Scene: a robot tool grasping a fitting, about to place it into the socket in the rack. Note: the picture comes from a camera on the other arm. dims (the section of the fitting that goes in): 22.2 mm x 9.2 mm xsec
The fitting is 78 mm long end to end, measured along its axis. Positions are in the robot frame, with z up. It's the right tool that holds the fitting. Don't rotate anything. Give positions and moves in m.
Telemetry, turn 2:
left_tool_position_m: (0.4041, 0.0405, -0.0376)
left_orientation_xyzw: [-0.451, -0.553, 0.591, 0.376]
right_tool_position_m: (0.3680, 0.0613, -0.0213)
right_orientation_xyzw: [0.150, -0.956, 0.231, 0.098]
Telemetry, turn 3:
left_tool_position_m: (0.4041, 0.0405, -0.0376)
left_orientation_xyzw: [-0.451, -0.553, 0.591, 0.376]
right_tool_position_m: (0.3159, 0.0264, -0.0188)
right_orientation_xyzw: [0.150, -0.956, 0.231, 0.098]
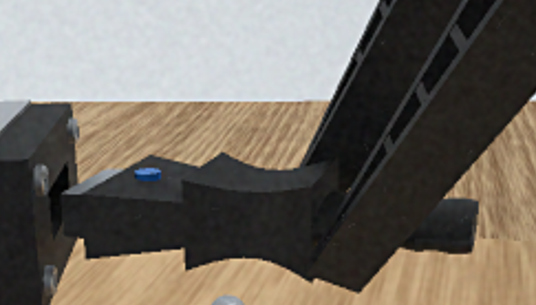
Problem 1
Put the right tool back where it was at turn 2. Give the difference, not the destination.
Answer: (0.0521, 0.0349, -0.0025)

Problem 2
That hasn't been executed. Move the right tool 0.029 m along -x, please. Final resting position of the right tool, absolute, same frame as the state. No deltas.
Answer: (0.2869, 0.0264, -0.0188)
